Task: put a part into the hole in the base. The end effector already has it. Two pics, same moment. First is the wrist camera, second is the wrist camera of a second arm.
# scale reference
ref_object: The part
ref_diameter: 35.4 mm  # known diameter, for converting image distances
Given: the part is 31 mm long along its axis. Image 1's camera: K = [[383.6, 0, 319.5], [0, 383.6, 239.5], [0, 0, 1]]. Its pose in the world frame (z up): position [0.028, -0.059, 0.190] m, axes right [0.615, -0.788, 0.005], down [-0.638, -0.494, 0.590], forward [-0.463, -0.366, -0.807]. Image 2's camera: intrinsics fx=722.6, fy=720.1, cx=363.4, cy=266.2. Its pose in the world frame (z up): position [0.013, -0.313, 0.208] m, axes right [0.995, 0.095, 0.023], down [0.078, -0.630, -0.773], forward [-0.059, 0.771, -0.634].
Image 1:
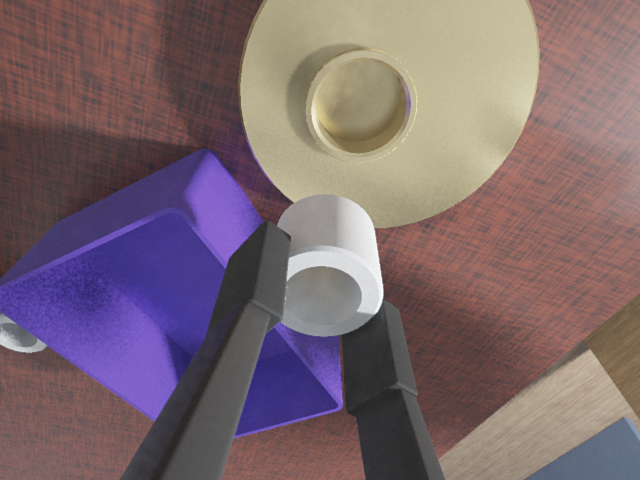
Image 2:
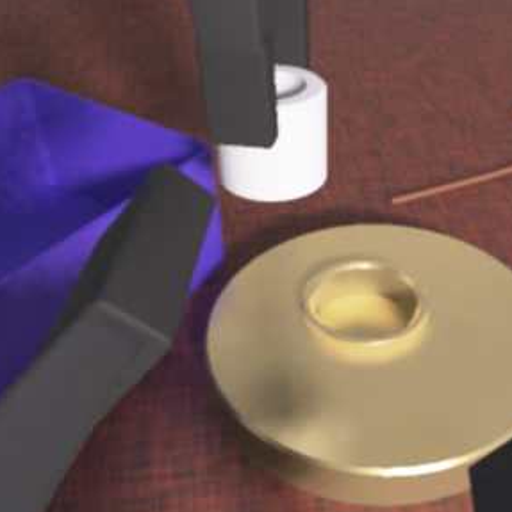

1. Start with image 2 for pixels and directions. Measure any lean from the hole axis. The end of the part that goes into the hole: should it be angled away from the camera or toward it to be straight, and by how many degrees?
Away from the camera, 3°
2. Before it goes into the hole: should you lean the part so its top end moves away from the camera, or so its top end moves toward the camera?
toward
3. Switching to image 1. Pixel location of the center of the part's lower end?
[325, 238]
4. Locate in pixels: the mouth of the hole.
[361, 111]
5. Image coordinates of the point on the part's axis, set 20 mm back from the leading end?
[323, 273]
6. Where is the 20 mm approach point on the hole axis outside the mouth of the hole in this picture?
[365, 127]
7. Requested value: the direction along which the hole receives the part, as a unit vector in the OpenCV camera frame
[0.00, -0.59, 0.81]
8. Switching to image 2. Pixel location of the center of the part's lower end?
[273, 173]
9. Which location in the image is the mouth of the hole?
[365, 298]
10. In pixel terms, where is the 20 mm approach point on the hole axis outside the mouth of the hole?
[366, 257]
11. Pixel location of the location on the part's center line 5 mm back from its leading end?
[272, 159]
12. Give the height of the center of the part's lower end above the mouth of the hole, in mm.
56
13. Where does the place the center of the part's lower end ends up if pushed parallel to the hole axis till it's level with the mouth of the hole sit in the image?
[281, 298]
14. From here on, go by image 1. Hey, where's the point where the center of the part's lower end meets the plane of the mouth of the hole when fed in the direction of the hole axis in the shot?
[323, 169]
